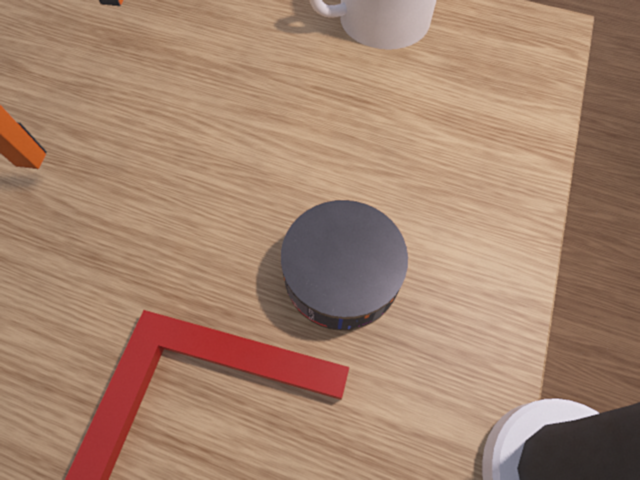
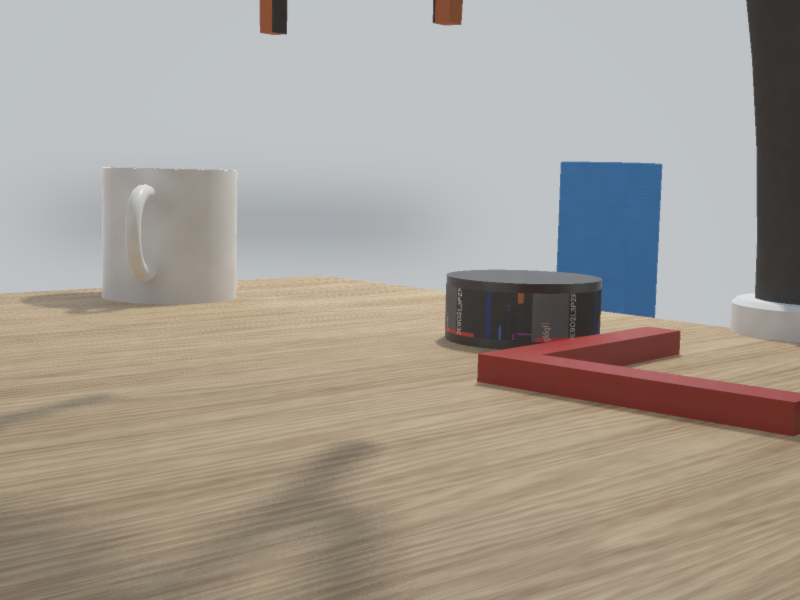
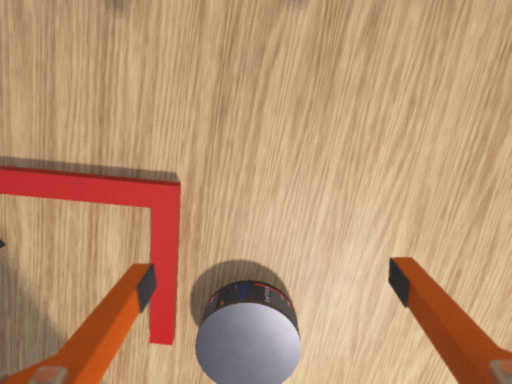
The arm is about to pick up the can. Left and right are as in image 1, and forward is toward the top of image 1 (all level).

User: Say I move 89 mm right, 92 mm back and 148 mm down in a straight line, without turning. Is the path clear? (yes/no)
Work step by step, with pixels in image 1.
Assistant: Path of the gripper's tip: (76, 71) to (286, 345)
Height above the table: 155 mm to 7 mm
After 164 mm, a finger hits the can at (282, 242).
Answer: no
